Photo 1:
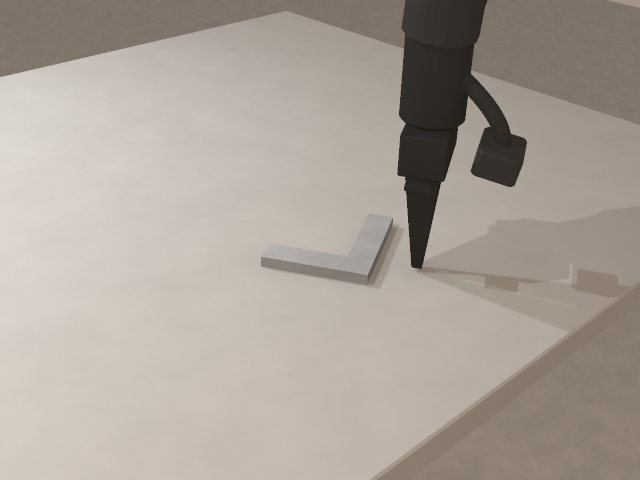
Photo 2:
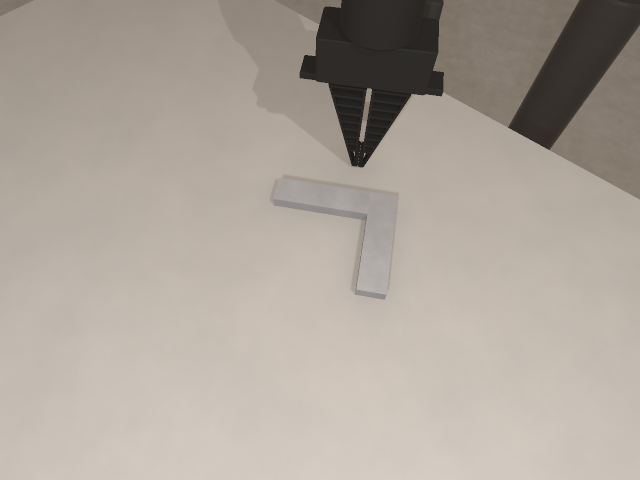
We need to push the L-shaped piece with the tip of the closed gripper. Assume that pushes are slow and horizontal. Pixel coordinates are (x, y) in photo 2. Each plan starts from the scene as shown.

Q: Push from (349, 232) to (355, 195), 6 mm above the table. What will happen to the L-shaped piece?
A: It slides along with almost no turn.

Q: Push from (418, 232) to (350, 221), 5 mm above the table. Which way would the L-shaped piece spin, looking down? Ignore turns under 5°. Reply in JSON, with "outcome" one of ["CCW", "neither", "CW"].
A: {"outcome": "neither"}

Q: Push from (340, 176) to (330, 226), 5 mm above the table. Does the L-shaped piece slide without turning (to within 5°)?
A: No

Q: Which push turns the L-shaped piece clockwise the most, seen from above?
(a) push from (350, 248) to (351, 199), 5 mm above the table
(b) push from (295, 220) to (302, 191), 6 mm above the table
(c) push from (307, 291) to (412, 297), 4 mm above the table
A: (b)

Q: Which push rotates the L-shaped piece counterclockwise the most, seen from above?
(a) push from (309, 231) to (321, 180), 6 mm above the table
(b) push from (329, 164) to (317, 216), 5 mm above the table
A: (b)

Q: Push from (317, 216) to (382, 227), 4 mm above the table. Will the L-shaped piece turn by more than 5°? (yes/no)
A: no

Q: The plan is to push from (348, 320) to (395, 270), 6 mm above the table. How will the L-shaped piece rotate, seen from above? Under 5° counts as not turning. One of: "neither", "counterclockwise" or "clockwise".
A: counterclockwise

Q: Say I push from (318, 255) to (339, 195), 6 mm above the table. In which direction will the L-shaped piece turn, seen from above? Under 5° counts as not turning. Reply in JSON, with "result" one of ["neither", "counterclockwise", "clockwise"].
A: {"result": "clockwise"}

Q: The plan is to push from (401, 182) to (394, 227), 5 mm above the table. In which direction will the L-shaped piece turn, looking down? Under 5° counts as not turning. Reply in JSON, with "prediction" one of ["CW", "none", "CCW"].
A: {"prediction": "CW"}

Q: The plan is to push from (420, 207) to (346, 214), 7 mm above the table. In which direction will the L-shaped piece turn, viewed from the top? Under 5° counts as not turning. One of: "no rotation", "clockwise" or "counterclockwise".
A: counterclockwise

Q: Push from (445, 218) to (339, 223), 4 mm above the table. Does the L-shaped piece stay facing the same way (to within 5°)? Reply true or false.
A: true

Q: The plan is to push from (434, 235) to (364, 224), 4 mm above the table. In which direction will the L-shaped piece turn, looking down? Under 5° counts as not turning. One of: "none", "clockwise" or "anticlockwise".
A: none

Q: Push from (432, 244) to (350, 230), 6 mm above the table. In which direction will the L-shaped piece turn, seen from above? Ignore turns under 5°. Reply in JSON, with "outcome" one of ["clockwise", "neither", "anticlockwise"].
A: {"outcome": "clockwise"}

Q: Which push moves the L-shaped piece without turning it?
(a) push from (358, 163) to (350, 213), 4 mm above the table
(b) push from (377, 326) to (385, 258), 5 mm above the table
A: (a)
